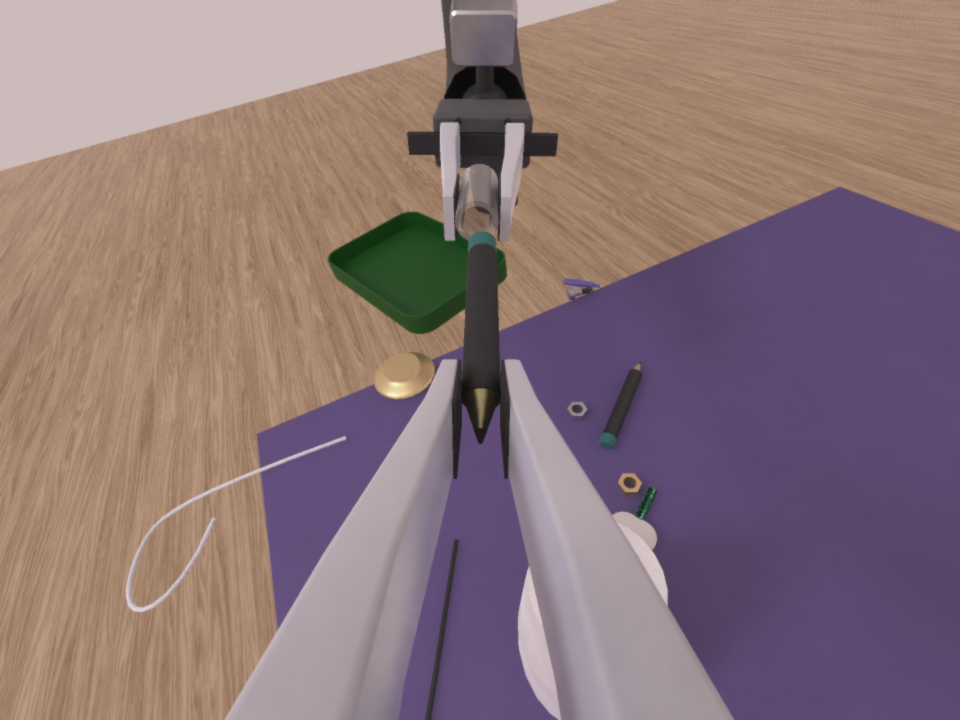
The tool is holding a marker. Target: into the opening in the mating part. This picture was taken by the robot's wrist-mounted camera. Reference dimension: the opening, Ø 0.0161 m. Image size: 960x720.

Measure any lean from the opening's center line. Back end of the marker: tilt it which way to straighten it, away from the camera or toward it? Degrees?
Toward the camera, 5°
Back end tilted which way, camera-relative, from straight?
Away from the camera.
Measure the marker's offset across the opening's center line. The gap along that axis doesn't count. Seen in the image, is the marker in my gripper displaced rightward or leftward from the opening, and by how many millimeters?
Rightward, 3.3 mm
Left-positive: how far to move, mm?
3.3 mm
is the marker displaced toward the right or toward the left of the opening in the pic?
toward the right
